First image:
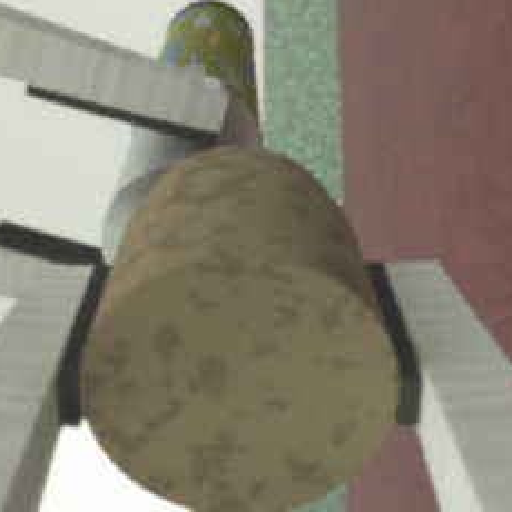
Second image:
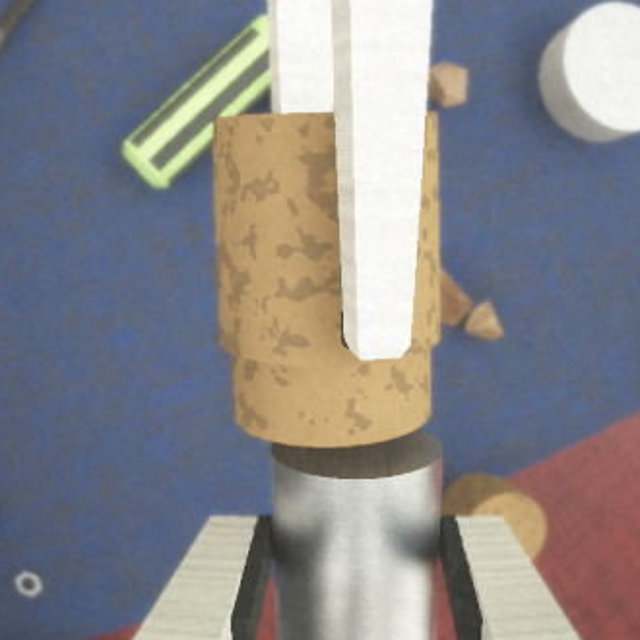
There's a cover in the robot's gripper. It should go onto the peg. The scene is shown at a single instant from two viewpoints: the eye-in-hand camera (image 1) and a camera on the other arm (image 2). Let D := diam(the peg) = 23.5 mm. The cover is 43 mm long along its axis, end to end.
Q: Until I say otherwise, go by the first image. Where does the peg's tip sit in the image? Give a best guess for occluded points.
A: [183, 242]
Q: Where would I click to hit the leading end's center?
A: [239, 240]
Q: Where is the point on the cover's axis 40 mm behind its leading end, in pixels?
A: [239, 383]
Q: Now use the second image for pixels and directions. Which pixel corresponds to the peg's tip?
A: [356, 447]
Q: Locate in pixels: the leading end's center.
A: [333, 414]
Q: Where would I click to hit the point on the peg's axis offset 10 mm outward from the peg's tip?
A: [356, 377]
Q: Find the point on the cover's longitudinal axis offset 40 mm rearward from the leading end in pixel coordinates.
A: [325, 135]
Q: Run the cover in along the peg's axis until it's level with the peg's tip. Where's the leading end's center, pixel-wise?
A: [333, 430]
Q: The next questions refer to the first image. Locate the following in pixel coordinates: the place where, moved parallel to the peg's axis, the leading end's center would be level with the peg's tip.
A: [238, 233]
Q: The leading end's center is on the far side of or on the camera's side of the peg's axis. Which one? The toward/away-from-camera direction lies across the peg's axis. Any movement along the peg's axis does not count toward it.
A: camera's side
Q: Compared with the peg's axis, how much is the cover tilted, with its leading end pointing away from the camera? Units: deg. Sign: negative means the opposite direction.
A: 1
